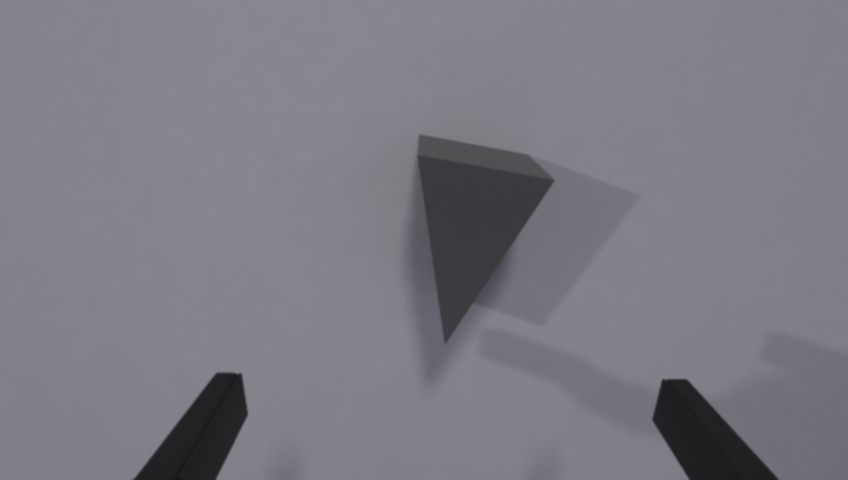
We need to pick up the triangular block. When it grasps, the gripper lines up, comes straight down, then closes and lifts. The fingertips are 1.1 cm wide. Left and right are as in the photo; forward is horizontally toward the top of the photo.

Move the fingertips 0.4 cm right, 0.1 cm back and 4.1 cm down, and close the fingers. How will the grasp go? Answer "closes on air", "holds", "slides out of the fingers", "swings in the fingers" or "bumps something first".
holds

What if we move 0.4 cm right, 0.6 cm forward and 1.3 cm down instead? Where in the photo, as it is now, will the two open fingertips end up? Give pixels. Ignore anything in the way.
[277, 335] and [653, 340]

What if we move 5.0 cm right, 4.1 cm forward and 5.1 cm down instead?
[466, 155] and [777, 159]
